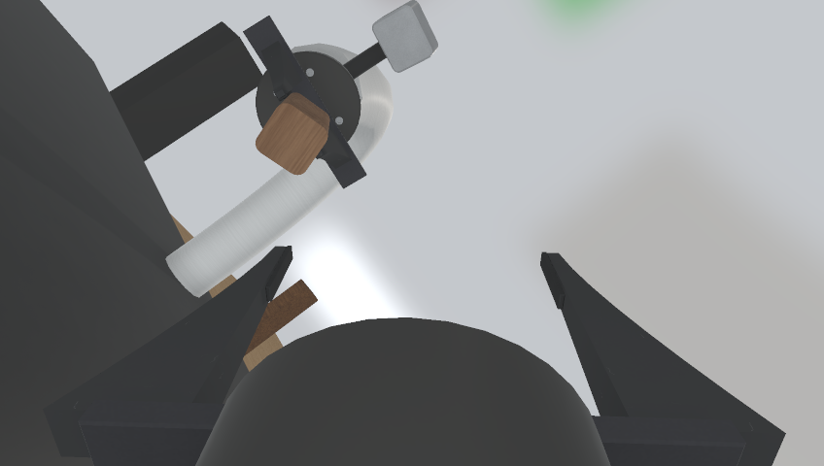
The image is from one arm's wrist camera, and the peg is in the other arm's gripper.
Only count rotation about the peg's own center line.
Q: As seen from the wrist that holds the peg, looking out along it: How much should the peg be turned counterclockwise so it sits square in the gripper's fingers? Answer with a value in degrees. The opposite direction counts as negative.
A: 23

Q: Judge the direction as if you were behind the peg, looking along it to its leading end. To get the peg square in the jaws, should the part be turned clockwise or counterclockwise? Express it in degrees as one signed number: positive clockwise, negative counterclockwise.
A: -23

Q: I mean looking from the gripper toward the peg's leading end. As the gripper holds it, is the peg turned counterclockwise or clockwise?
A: clockwise
